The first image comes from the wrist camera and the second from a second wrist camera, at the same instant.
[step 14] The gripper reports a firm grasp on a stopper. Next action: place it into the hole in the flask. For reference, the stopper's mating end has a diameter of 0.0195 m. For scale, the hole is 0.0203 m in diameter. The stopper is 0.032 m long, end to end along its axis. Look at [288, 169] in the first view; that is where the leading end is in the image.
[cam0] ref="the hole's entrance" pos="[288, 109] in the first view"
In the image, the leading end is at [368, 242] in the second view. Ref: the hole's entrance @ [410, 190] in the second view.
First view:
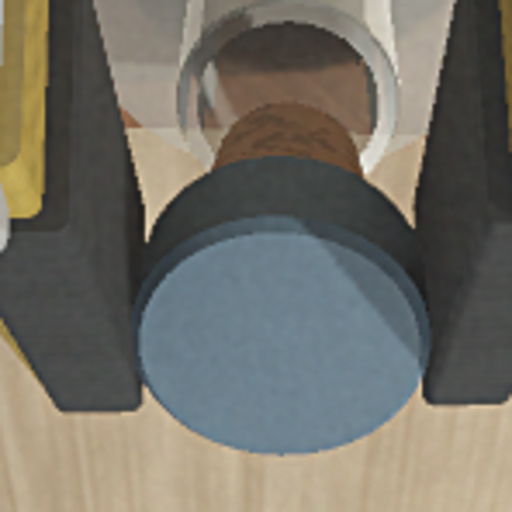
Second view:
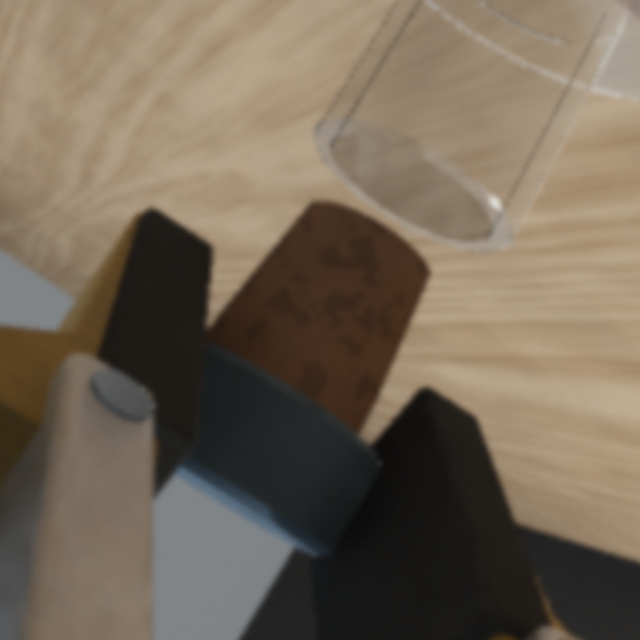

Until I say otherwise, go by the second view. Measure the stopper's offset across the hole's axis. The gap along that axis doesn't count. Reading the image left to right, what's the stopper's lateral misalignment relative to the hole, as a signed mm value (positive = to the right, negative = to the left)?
-1.1 mm

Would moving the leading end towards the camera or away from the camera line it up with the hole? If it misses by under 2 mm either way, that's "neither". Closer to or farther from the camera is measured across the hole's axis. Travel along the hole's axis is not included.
Towards
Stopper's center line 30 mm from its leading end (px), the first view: [280, 336]
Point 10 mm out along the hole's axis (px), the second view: [366, 266]
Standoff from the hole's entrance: 6.6 mm
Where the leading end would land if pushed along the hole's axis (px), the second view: [396, 194]
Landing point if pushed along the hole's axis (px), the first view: [288, 138]

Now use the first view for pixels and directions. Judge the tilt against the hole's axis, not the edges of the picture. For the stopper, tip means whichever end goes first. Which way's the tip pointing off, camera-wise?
Away from the camera.

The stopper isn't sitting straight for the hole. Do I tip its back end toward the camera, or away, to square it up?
Away
